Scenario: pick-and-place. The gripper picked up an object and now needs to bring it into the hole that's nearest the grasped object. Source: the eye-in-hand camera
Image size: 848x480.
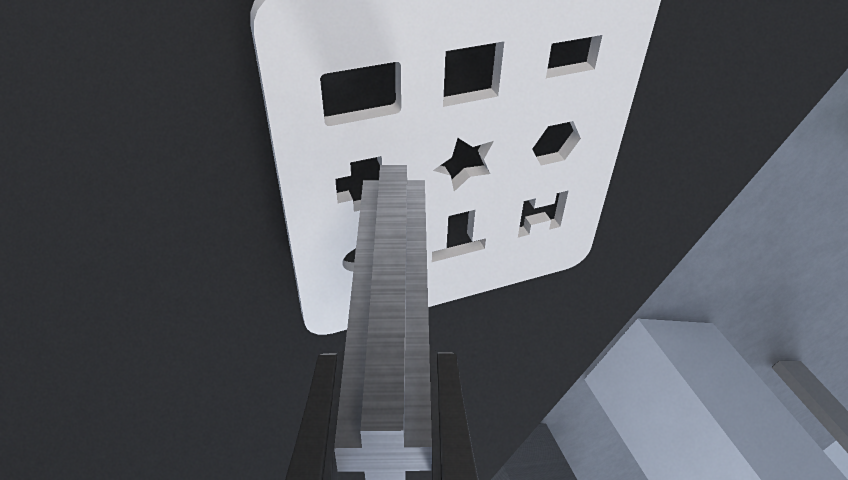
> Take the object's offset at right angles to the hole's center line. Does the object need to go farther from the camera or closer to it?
Farther from the camera, by 7.6 mm.

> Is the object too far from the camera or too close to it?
Too close to the camera, by 7.6 mm.

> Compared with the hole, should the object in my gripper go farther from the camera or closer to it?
It should go farther from the camera.

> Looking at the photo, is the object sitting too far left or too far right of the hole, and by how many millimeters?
Too far right, 6.3 mm

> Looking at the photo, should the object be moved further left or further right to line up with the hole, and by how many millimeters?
Further left, 6.3 mm

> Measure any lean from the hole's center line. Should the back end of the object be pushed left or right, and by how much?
Right, 17°

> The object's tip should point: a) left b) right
a

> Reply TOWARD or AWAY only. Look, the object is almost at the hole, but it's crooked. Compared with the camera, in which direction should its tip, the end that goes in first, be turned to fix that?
TOWARD
